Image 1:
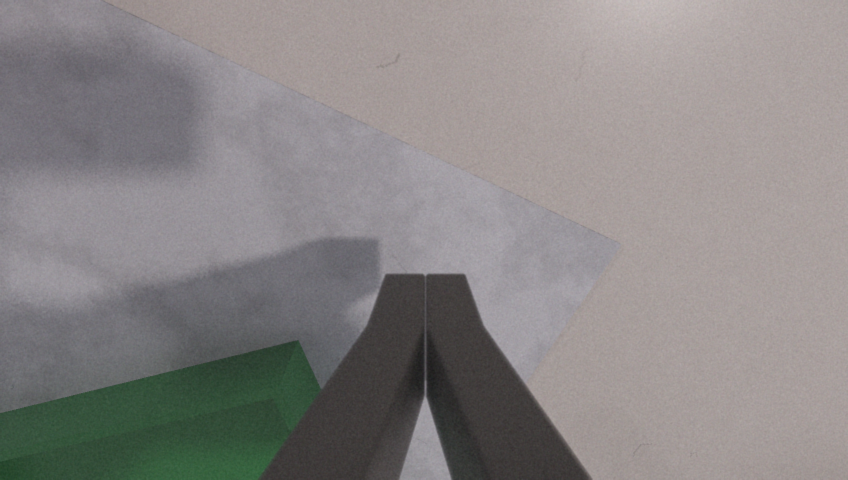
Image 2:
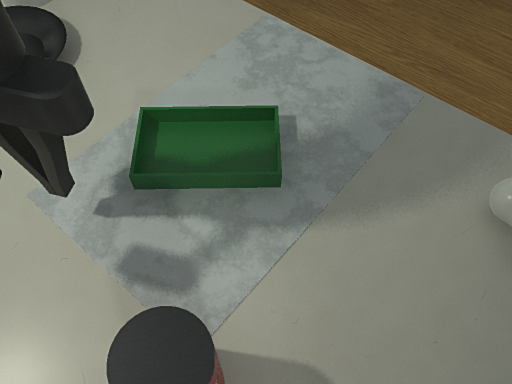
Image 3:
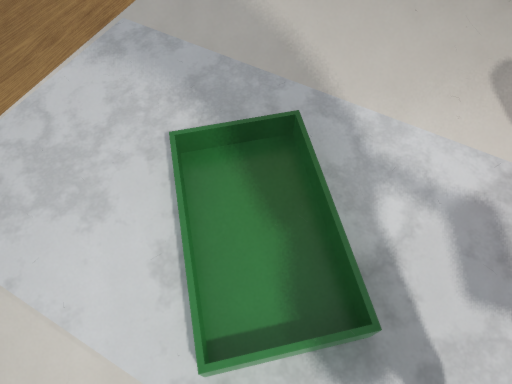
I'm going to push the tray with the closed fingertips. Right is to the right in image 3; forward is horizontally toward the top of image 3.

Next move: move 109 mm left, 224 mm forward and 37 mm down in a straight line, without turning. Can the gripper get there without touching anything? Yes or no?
No
